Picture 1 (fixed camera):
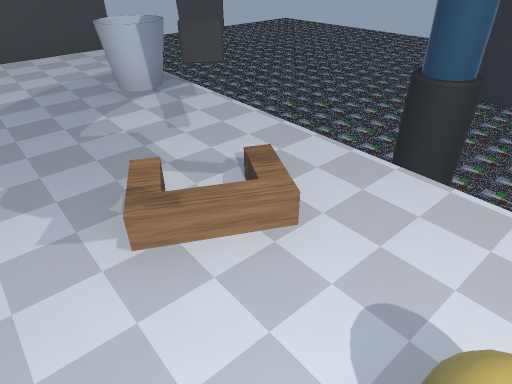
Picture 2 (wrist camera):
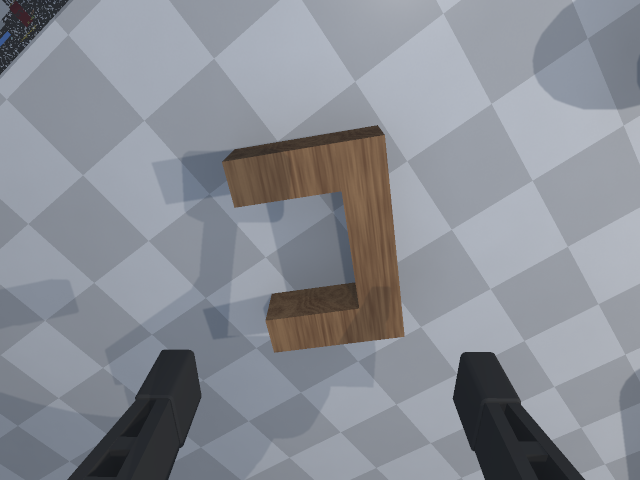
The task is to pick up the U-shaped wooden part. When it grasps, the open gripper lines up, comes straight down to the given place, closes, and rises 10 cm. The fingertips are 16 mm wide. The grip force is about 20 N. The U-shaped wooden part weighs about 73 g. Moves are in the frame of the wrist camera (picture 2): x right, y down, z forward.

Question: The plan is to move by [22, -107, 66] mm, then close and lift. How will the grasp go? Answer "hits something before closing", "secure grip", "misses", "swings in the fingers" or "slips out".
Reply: misses

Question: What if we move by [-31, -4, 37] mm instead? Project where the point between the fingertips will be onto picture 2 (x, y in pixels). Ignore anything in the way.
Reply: [244, 332]

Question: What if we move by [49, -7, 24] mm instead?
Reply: [467, 330]

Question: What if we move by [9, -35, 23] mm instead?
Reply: [351, 251]

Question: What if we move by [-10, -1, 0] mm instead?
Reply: [292, 371]
